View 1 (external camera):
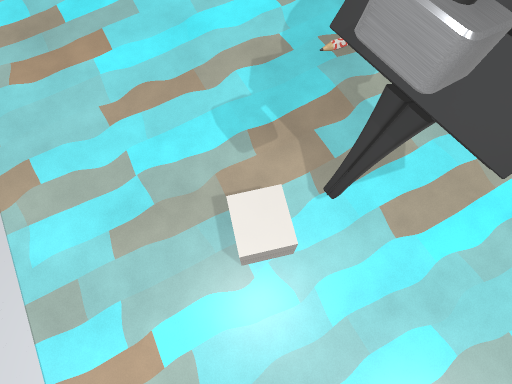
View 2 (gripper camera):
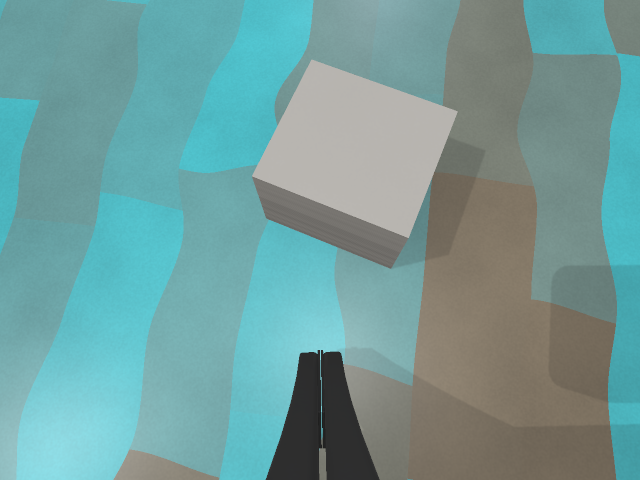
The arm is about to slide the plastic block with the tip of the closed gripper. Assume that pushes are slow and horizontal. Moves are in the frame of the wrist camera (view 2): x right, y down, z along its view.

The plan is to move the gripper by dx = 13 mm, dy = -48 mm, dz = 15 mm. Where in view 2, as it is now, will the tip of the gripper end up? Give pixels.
[365, 188]

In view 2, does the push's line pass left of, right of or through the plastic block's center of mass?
Right of it

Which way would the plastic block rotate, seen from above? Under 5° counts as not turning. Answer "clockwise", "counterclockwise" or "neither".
counterclockwise
